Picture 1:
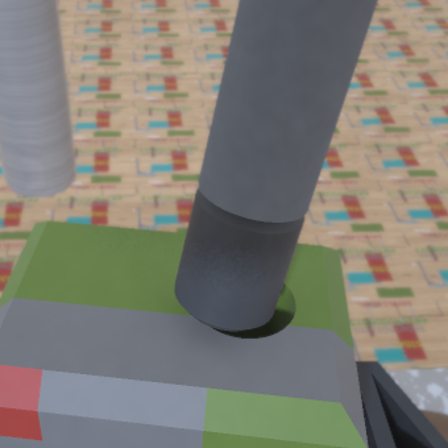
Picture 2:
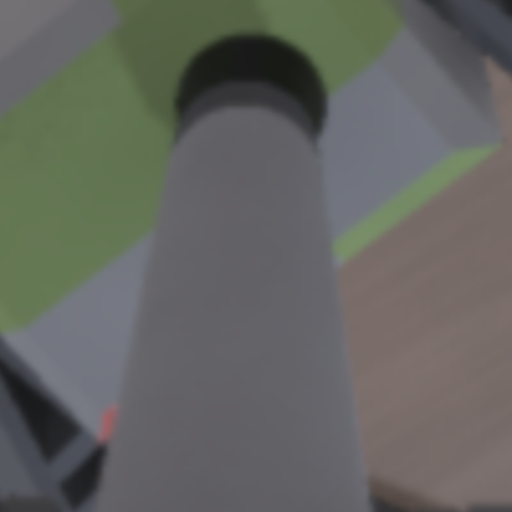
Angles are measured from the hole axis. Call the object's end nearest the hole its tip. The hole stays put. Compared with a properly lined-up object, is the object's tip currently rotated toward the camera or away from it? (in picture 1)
The tip is rotated 10° toward the camera.
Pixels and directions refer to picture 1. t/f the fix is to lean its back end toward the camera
true
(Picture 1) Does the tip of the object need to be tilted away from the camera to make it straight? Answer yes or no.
yes
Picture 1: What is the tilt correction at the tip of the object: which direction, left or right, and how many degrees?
Right, 8°
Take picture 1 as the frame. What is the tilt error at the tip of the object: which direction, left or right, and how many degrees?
Left, 8°
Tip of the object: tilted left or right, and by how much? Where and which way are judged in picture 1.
Left by 8°
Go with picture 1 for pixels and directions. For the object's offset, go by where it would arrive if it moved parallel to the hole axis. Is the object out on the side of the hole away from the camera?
No
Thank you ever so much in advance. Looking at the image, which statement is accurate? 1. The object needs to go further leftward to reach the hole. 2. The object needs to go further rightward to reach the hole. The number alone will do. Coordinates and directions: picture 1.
2
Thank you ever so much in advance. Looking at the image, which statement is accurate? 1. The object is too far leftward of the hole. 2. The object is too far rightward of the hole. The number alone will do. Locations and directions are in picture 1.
1
